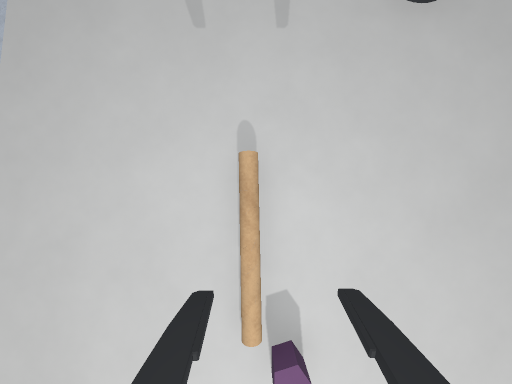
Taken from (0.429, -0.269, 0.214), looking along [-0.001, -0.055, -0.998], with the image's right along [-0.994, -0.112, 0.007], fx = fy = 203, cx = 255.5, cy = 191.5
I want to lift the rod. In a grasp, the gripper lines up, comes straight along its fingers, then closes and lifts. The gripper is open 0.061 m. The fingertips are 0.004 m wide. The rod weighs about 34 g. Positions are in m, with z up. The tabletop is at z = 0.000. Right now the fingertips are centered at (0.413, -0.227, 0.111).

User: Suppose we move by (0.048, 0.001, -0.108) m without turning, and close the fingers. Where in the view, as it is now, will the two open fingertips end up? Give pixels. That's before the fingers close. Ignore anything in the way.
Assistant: (188, 242) and (248, 241)

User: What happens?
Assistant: A finger hits the rod on the way in.

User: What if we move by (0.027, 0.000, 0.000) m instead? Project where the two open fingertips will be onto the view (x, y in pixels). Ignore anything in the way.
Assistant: (158, 287) and (282, 285)

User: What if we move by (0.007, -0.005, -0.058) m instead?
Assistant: (221, 252) and (299, 251)

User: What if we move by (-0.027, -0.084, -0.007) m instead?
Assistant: (284, 137) and (394, 136)
